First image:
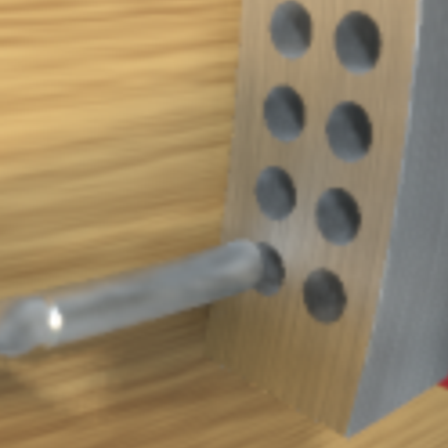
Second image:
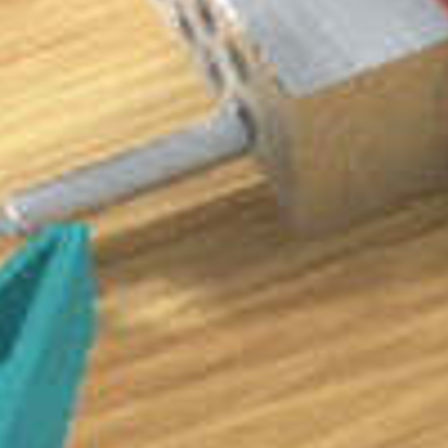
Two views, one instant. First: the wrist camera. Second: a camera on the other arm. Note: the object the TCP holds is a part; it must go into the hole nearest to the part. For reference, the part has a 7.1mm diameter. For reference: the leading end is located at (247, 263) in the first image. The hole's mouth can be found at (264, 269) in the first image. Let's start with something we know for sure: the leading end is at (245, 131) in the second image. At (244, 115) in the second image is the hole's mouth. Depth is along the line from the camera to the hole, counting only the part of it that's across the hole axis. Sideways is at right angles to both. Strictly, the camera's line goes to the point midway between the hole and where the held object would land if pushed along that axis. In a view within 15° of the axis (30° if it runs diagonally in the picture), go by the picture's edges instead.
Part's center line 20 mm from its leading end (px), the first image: (139, 294)
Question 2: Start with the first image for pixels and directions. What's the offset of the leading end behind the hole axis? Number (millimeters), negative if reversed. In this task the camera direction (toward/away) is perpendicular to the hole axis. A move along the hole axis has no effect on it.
2.6
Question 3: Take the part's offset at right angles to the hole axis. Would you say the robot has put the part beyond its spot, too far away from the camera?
Yes
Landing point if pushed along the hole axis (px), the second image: (246, 130)
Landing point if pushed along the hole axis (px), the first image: (249, 263)
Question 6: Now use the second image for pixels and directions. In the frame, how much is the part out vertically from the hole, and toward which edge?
2.1 mm, toward the bottom edge
